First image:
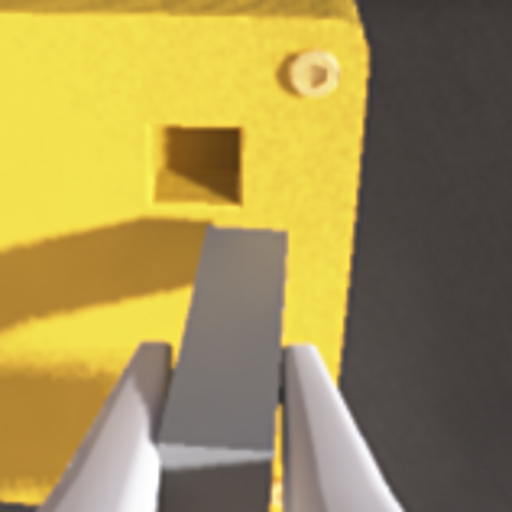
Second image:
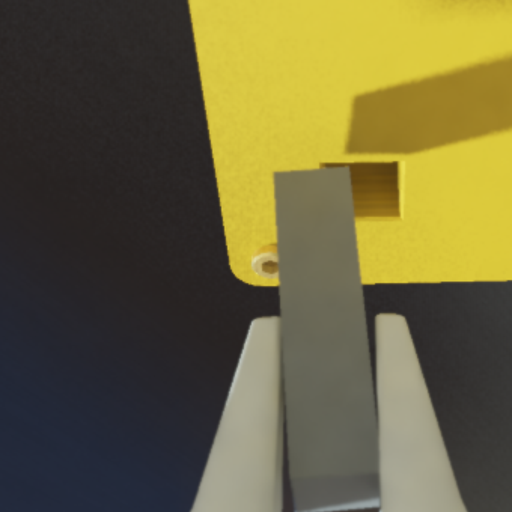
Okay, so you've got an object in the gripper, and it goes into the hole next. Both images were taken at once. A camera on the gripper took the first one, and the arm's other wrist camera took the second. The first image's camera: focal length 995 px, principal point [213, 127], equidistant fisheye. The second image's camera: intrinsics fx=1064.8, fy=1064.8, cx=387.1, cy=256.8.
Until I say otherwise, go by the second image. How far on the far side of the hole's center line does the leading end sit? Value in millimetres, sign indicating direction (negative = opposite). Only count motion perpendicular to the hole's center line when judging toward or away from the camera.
-7.1
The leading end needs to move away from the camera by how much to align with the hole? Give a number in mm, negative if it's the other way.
7.1
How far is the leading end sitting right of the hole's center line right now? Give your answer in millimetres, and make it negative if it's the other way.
-5.9
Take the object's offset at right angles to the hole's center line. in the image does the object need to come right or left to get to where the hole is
right
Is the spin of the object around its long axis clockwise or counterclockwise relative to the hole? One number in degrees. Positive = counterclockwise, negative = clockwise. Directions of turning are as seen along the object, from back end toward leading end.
0
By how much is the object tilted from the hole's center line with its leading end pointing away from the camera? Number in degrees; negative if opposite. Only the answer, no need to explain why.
-7
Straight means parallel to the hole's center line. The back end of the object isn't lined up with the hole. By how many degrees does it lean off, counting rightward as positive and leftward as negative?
+4°
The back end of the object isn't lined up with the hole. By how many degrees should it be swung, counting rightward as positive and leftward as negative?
-4°
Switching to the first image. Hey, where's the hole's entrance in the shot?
[195, 168]
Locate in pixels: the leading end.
[246, 263]
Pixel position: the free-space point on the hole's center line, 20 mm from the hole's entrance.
[185, 278]
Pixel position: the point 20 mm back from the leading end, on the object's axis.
[231, 370]
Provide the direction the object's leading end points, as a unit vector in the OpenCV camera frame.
[0.09, -0.34, 0.93]
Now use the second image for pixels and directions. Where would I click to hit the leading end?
[312, 191]
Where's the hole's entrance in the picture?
[362, 192]
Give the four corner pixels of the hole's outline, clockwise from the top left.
[322, 165], [401, 163], [400, 218], [325, 220]
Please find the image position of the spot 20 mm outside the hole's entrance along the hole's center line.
[366, 320]
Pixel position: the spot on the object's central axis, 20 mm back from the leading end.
[325, 344]
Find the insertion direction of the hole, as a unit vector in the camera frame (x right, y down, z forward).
[-0.04, -0.74, 0.67]
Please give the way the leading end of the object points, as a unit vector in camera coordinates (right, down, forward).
[-0.10, -0.82, 0.57]
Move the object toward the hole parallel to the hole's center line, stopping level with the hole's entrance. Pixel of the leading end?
[313, 149]
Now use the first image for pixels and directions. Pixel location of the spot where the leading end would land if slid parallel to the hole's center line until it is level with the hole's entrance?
[246, 226]
